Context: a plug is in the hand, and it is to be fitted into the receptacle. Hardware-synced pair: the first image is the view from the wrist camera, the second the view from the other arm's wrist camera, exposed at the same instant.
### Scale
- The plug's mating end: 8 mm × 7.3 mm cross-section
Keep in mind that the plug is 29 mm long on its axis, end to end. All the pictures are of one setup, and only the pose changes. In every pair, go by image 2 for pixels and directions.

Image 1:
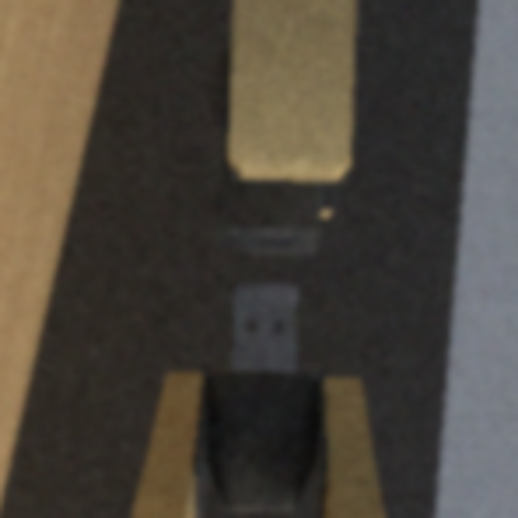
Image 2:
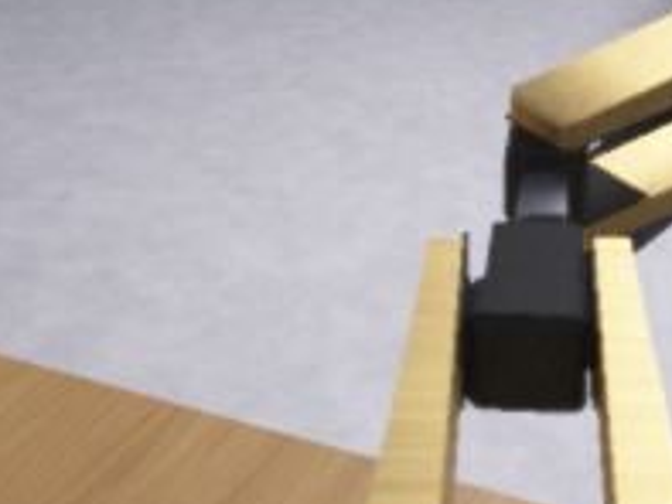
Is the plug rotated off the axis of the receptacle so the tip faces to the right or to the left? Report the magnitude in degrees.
0°
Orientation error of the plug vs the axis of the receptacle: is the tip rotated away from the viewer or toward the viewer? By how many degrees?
0°
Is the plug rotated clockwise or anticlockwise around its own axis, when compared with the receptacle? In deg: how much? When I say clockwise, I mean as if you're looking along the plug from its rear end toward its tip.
0°
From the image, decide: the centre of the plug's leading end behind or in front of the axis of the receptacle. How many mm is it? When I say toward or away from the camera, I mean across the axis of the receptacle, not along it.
0 mm
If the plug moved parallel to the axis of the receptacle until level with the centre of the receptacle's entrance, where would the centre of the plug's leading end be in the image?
(537, 262)

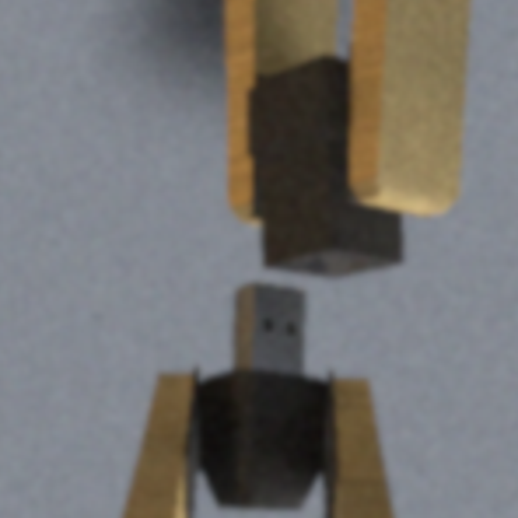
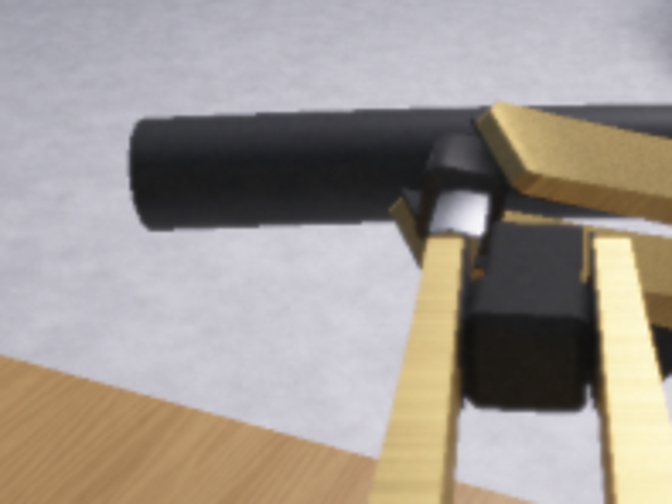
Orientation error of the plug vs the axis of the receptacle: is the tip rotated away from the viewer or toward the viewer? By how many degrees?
Toward, 4°
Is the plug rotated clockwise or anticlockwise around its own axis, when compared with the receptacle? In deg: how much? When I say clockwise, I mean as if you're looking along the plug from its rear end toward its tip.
Anticlockwise, 11°
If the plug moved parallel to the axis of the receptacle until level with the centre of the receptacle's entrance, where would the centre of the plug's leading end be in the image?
(450, 258)

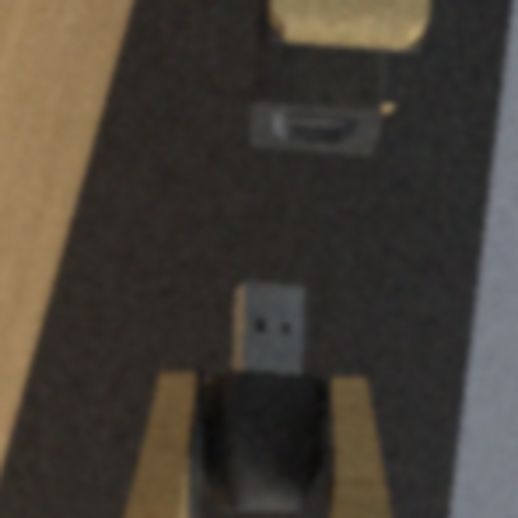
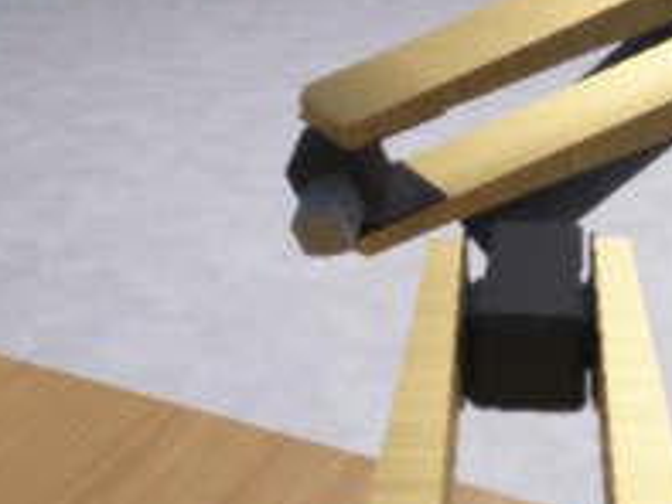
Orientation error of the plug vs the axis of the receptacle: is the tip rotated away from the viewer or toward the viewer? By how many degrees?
Away, 2°
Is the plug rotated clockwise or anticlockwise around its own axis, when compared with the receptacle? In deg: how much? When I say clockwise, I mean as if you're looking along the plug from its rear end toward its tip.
Clockwise, 18°
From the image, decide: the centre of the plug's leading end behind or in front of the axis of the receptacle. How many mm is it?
Behind, 12 mm
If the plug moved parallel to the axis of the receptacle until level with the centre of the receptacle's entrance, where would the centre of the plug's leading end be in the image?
(303, 275)

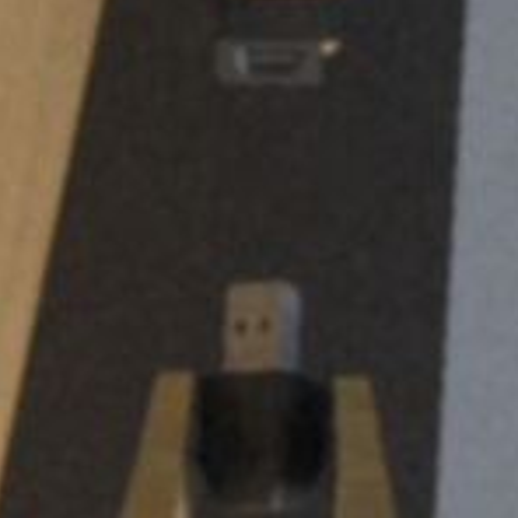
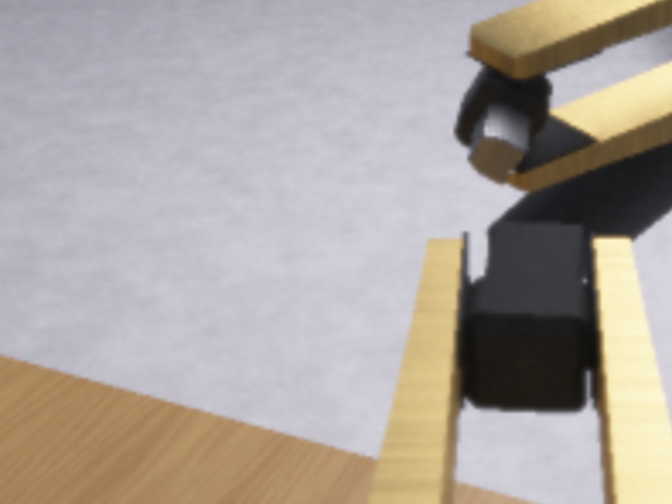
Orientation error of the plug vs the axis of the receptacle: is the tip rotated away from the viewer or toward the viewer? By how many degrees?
Toward, 2°
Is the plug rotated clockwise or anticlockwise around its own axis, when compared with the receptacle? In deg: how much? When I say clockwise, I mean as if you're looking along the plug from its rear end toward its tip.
Anticlockwise, 30°
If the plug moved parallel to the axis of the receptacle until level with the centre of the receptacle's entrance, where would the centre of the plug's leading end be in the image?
(476, 259)

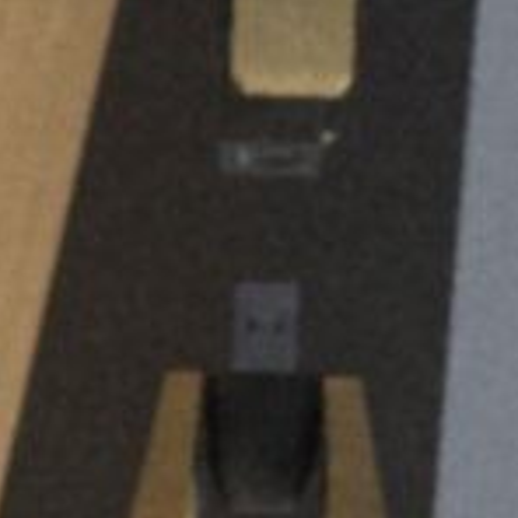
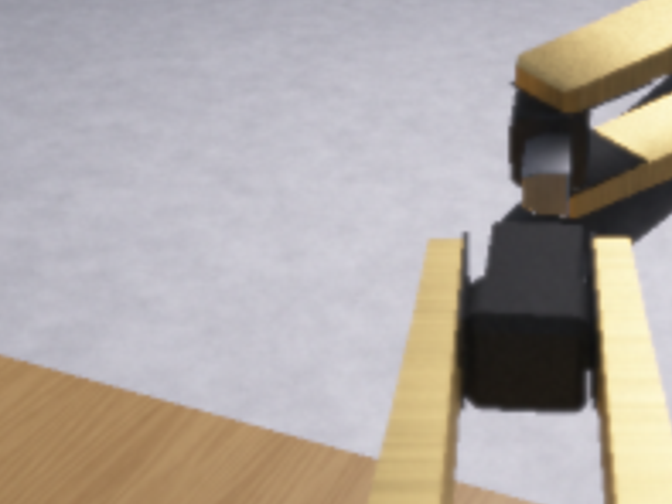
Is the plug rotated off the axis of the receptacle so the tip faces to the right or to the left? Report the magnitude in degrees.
0°
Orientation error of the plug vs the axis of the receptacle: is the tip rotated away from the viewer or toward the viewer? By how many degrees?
0°
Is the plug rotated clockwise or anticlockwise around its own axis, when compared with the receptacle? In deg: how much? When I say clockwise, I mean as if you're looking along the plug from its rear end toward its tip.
0°
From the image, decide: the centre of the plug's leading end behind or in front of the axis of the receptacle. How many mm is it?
0 mm
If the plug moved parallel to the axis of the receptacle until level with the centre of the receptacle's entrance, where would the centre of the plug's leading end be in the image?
(537, 262)

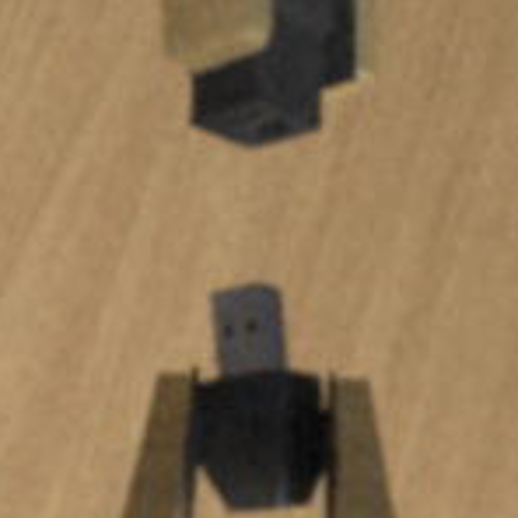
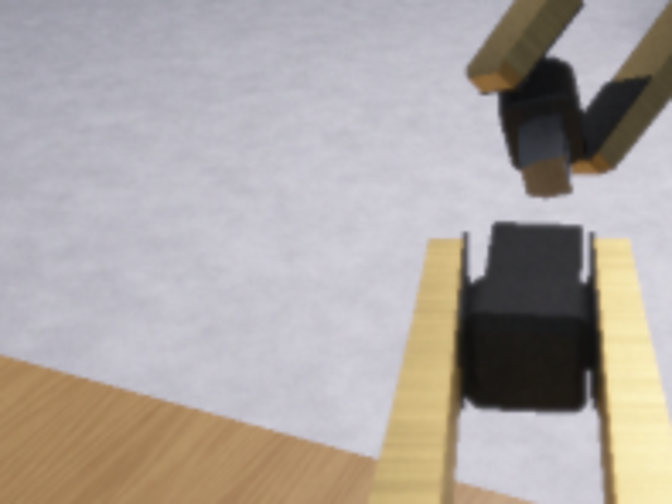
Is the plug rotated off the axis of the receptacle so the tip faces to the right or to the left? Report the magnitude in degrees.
Right, 5°
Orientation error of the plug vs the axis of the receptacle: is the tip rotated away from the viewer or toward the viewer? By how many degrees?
Away, 4°
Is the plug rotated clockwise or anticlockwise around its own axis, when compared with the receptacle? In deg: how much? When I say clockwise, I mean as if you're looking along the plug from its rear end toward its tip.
Clockwise, 12°
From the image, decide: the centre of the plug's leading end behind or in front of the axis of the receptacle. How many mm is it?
0 mm
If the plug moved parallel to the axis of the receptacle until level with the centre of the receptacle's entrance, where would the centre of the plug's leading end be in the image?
(537, 262)
